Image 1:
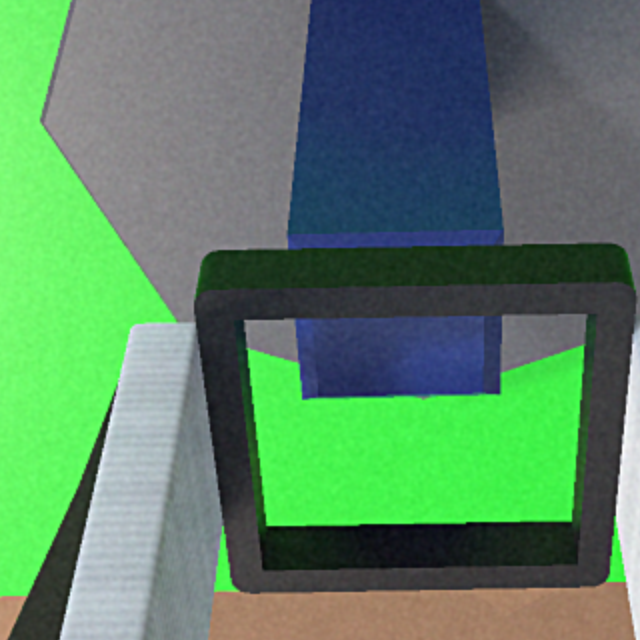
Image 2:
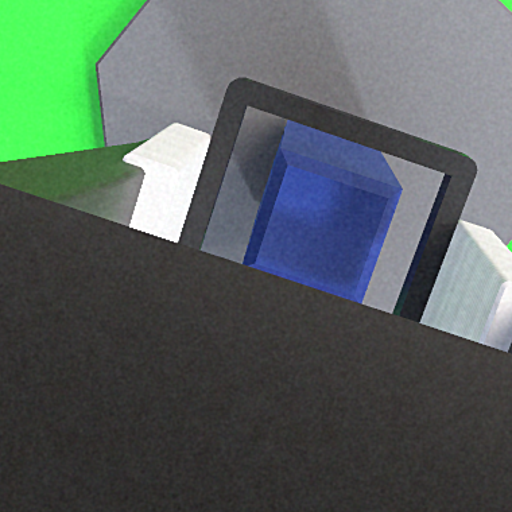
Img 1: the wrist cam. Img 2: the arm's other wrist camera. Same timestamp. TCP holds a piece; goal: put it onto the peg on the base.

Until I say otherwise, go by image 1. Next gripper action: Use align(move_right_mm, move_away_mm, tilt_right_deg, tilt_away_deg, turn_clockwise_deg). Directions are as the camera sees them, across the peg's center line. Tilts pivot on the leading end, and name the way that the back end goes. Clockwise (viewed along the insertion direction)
align(-1.8, -1.3, 0, 0, 0)
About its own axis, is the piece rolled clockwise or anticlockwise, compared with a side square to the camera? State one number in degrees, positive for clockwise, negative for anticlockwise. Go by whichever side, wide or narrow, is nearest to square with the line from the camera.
0.0
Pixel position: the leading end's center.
(417,407)
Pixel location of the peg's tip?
(398,330)
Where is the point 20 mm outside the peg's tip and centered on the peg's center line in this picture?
(398,461)
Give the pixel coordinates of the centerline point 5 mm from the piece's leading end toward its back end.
(417,441)
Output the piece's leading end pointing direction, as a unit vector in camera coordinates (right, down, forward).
[-0.01, -0.63, 0.78]
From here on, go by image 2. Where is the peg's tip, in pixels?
(321,231)
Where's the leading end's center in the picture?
(314,233)
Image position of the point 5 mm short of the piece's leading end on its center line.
(314,240)
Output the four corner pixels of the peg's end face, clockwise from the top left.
(287,164), (388,198), (353,295), (254,263)
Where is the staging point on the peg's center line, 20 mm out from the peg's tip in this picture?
(322,257)
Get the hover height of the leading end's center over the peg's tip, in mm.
11
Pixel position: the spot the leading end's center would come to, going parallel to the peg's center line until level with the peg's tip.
(313,220)
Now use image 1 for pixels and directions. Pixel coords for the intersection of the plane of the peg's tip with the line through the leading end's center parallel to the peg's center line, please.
(416,339)
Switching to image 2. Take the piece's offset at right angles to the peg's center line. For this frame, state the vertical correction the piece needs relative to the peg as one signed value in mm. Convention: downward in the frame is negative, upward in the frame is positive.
-2 mm
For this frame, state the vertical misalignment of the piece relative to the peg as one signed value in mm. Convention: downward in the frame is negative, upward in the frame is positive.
+2 mm
